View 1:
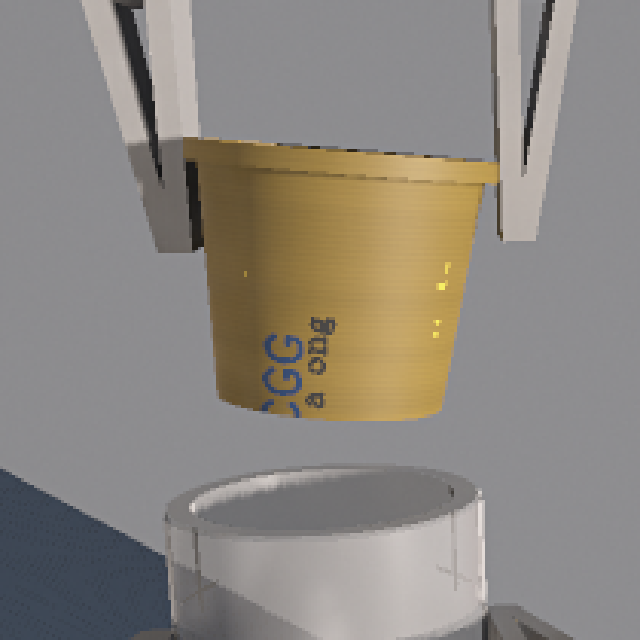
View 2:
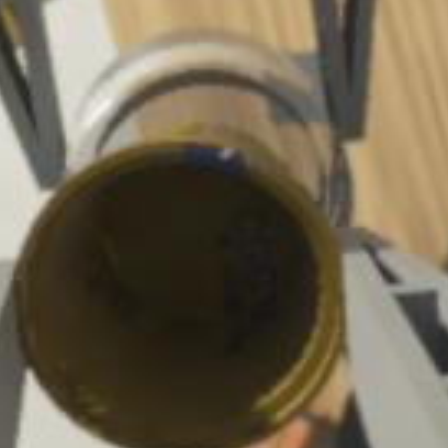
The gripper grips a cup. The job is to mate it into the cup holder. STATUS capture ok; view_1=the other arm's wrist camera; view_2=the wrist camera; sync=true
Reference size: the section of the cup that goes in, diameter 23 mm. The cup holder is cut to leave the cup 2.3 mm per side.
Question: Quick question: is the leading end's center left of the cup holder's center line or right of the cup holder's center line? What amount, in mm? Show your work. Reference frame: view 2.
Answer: Leading end at (201, 225), cup holder at (210, 203)
Gap along the axis ≈ 10.4 mm
Pushed straight in, it lands at (197, 200)
Its miss has a component of 12.0 px left
Scale that way ≈ 8.8 px/mm
Offset = 12.0 / 8.8 = 1.4 mm
Answer: 1.4 mm left
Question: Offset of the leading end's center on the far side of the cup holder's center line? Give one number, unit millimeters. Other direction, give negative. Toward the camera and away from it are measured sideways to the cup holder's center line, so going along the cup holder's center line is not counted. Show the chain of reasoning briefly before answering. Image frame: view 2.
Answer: View 2: leading end at (201, 225), cup holder at (210, 203)
View 1: leading end at (330, 400), cup holder at (323, 497)
Let g be the gap along the axis, d the offset away from view 2's camera, and s the offset to the right in view 2
s ≈ -1.4 mm
In view 2 it looks 2.2 mm out along the axis: 0.27 g + 0.96 d + 0.01 s = 2.2
In view 1 it looks 10.0 mm out along the axis: 0.97 g + 0.23 d = 10.0
Solving: g = 10.5 mm, d = -0.6 mm
Answer: -0.6
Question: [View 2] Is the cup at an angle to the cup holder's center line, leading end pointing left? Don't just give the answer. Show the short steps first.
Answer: Leading end at (201, 225)
20 mm back along its center line: (186, 285)
If it were straight, that would be at (209, 282)
The difference has a component of 22.9 px left
At about 10.43 px/mm, that's 22.9 / 10.43 = 2.2 mm
Its tail end leans asin(2.2 / 20) = 6° that way, so its leading end points right
Answer: no
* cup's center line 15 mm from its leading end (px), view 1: (338, 254)
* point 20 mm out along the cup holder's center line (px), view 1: (311, 307)
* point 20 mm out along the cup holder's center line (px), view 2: (218, 254)
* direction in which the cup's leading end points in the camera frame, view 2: [-0.04, -0.22, 0.98]
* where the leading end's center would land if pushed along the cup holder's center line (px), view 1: (336, 497)
